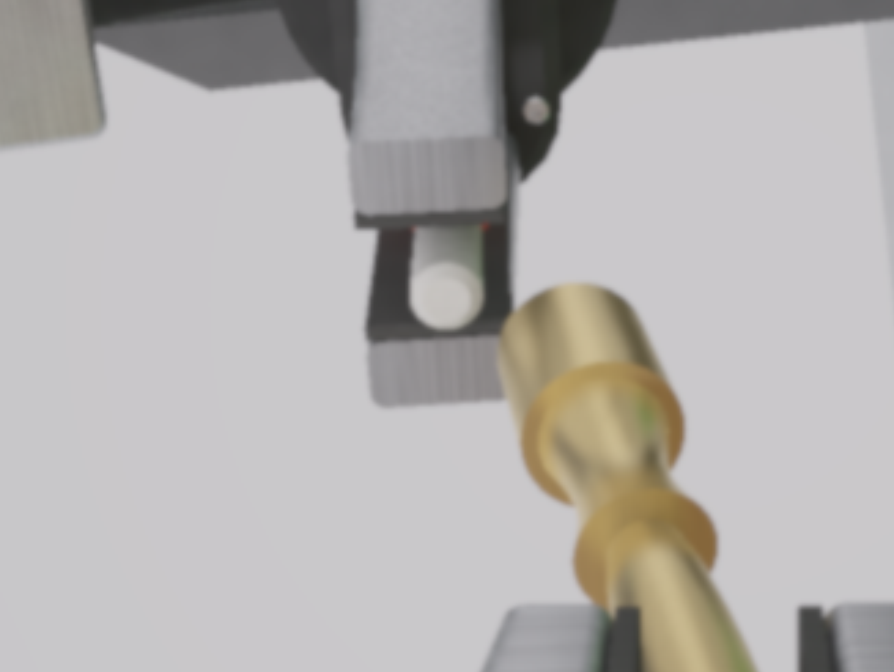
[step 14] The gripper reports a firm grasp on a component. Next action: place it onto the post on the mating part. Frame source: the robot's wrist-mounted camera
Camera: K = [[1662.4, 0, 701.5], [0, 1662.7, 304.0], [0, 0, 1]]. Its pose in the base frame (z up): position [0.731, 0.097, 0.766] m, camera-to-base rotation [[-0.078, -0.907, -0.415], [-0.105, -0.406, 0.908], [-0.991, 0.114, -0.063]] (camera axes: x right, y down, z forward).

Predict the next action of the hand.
Swing the component's rear end 5.4° left, pivoting on its leading end. Shift the component 14.6 mm left and 6.5 mm to the near side. Then push it straight on.
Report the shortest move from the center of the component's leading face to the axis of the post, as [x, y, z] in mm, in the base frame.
[7.5, -0.3, 14.1]
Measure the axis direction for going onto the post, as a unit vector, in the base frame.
[0.00, 1.00, 0.02]
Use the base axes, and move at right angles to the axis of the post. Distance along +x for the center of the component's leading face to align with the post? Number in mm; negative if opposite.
+7.5
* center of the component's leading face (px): [572, 351]
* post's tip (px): [446, 300]
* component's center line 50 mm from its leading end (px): [654, 578]
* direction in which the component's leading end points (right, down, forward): [-0.22, -0.40, 0.89]
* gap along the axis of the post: 2.4 mm
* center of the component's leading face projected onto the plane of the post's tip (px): [571, 342]
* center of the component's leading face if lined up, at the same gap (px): [446, 308]
